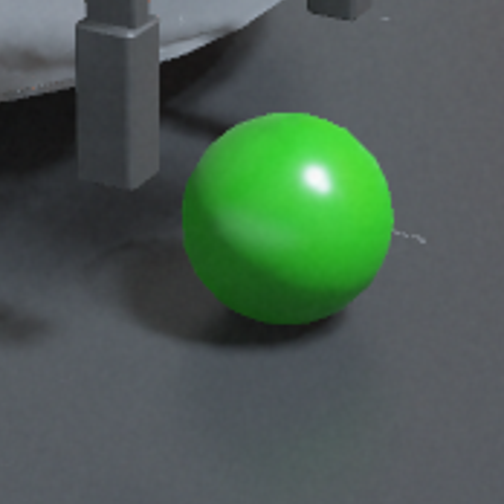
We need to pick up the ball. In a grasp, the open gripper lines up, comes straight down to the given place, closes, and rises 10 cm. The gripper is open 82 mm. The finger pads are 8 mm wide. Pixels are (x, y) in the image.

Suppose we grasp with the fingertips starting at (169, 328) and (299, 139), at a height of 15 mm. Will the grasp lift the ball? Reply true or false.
true
